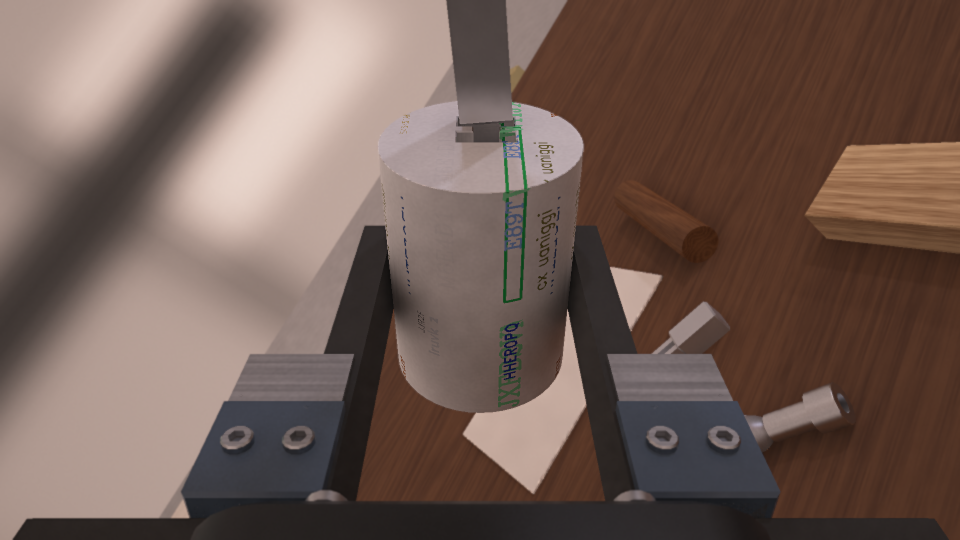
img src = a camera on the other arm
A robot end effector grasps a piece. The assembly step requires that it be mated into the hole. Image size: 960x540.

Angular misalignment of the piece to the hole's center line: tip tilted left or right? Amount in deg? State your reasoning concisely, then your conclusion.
Tip at (486, 114)
10 mm back along its center line: (482, 62)
If it were straight, that would be at (486, 62)
The difference has a component of 4.7 px left
At about 5.57 px/mm, that's 4.7 / 5.57 = 0.8 mm
Its tail end leans asin(0.8 / 10) = 5° that way, so its tip points right
=> 5° right
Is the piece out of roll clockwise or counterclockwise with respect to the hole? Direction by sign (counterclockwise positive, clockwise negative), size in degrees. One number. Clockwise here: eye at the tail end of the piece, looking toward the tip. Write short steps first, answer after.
Across its tip, its midline runs from (464, 116) to (508, 112)
Matched to the hole, that would run from (464, 116) to (508, 112)
So it's rolled about 0°
=> 0
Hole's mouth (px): (486, 128)
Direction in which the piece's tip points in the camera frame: [0.08, 0.80, 0.59]
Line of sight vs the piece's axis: 66°
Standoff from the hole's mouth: 2.6 mm
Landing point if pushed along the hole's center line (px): (486, 127)
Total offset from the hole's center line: 0.5 mm
